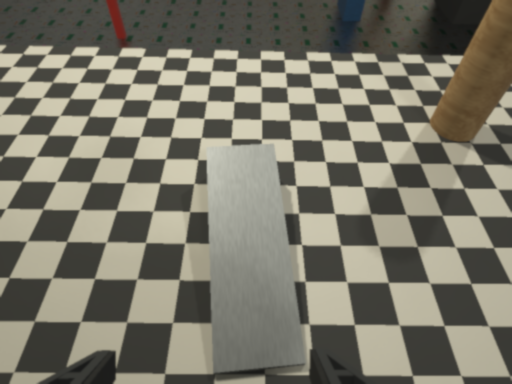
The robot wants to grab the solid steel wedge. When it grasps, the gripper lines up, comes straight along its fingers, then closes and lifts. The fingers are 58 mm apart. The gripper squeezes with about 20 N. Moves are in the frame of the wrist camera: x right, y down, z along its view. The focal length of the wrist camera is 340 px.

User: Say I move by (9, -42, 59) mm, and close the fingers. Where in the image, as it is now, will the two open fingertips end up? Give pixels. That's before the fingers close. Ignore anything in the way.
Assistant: (186, 213) and (308, 213)

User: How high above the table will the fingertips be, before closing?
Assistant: 12 mm

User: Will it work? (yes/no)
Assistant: yes

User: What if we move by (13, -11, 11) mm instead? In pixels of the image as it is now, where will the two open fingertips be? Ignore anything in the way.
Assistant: (169, 316) and (343, 315)

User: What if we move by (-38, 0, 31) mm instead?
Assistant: (52, 324) and (200, 323)
